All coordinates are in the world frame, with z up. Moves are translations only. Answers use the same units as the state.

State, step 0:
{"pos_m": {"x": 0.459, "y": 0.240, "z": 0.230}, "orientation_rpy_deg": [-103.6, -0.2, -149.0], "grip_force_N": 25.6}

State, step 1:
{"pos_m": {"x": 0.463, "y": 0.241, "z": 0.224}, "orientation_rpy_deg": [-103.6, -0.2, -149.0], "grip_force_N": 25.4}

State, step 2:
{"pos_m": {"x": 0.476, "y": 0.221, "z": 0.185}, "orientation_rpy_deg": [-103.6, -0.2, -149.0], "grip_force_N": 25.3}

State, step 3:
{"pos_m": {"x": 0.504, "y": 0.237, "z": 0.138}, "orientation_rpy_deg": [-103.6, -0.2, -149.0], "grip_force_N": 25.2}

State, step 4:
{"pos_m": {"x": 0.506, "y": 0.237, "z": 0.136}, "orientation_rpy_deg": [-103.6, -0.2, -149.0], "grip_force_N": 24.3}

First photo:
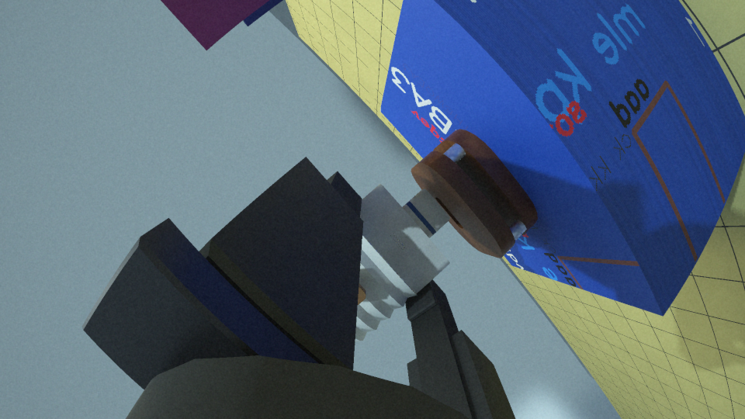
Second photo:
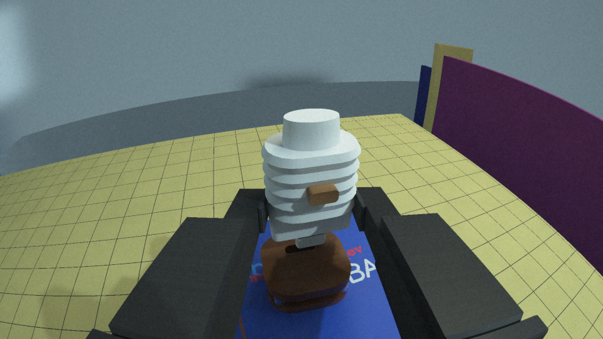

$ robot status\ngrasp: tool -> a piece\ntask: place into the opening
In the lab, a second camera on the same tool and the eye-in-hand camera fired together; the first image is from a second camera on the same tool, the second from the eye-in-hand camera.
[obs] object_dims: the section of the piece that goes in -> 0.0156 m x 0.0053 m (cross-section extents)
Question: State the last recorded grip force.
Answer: 24.3 N
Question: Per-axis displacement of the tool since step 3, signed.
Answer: {"x": 0.002, "y": 0.000, "z": -0.002}
